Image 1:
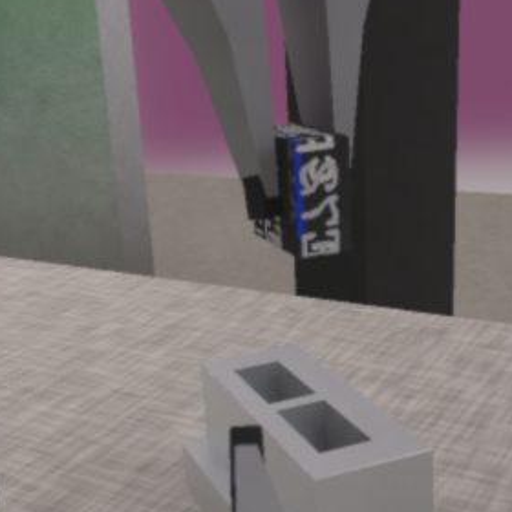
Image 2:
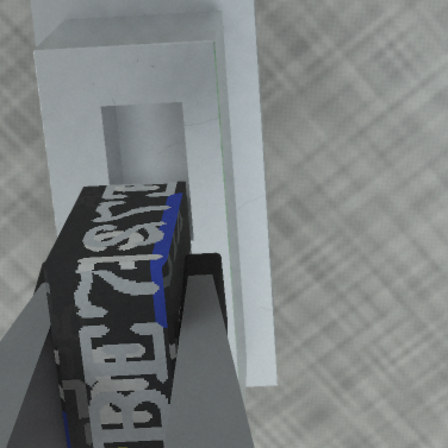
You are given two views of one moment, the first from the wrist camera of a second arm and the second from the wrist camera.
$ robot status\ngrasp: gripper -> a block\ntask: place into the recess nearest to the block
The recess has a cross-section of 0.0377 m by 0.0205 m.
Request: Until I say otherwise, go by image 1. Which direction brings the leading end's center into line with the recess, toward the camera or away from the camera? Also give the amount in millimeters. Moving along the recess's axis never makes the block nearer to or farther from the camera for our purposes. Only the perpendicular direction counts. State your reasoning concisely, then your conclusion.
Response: Image 1: leading end at [301, 243], recess at [322, 425]
Image 2: leading end at [144, 271], recess at [148, 174]
Let g be the gap along the axis, d the offset away from image 1's camera, and s the offset to the right in image 1
s ≈ -4.9 mm
In image 1 it looks 60.0 mm out along the axis: 0.89 g + 0.45 d = 60.0
In image 2 it looks 17.5 mm out along the axis: 0.35 g + 0.94 d - 0.03 s = 17.5
Solving: g = 71.6 mm, d = -8.2 mm
=> away, 8.2 mm
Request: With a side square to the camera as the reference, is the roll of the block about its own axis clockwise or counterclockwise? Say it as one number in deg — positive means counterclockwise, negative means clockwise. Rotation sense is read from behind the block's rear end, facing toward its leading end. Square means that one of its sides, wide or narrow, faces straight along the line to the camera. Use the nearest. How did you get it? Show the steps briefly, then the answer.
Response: Across its leading end, its midline runs from [277, 247] to [324, 239]
Square to the camera, that would run from [275, 244] to [326, 241]
So it's rolled about 25° counterclockwise
=> 25
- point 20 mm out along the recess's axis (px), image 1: [320, 374]
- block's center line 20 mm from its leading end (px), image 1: [298, 183]
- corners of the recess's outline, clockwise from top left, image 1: [275, 411], [324, 399], [372, 440], [319, 453]
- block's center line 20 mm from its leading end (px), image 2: [130, 321]
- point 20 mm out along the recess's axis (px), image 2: [138, 202]
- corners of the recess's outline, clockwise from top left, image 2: [100, 106], [182, 101], [193, 240], [116, 244]
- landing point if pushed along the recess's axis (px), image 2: [176, 153]
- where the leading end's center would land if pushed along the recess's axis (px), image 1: [308, 435]
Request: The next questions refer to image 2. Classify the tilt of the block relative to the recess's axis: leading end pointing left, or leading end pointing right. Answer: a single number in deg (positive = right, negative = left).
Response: 0
